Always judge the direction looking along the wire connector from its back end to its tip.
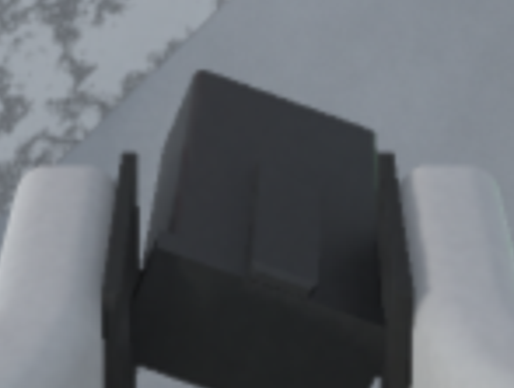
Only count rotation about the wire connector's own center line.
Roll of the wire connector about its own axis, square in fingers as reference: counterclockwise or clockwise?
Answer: Clockwise
